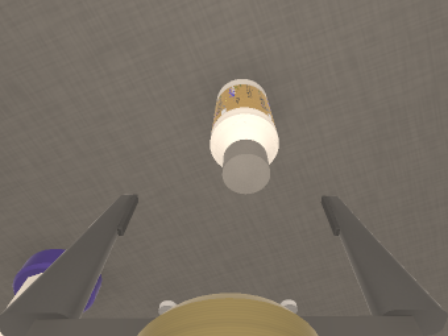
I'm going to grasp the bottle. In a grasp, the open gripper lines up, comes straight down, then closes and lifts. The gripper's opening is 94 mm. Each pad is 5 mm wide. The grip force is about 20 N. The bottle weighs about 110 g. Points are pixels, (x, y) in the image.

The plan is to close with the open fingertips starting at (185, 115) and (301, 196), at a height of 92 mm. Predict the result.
It's held firmly, and lifts cleanly.
